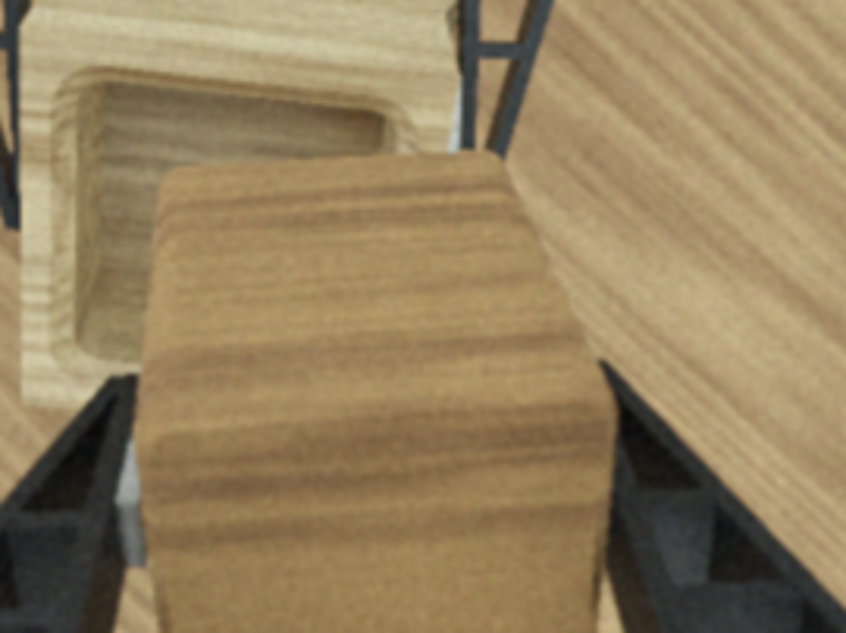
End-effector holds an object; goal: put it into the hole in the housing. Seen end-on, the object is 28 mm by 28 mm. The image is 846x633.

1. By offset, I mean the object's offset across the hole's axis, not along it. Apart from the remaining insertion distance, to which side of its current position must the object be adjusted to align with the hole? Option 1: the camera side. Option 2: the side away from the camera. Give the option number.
2

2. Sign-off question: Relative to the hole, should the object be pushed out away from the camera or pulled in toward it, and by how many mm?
Out away from the camera, 2 mm

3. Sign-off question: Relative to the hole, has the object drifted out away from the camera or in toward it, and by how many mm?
In toward the camera, 2 mm

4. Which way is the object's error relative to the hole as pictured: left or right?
Right

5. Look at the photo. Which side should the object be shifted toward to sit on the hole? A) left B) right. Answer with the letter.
A

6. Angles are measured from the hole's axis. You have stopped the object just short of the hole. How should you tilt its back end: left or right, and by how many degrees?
Left, 4.1°

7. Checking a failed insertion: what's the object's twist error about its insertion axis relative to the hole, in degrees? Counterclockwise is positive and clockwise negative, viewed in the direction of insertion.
8.1°

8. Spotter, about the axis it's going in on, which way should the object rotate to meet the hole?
Clockwise

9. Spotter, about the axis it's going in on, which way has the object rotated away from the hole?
Counterclockwise
